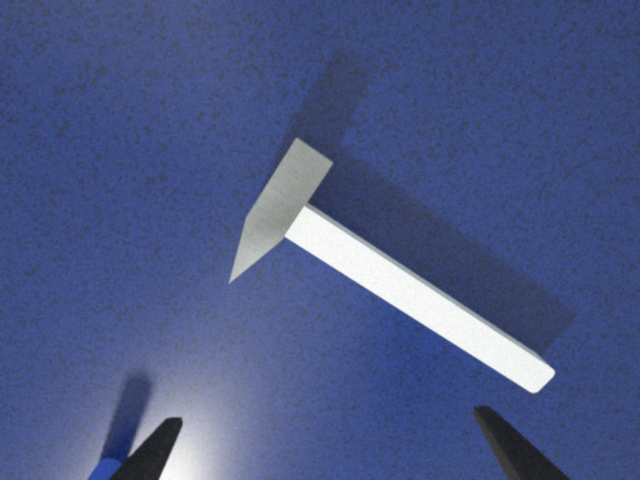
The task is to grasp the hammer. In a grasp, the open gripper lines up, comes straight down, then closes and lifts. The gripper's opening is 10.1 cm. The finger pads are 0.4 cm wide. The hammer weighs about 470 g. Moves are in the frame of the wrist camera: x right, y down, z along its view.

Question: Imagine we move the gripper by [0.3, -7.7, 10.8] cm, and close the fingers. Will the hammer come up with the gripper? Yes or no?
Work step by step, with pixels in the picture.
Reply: Open fingertips: [251, 218] and [405, 212]
Their height above the table: 1.2 cm
Way in: a finger hits the hammer at [247, 225].
Answer: No
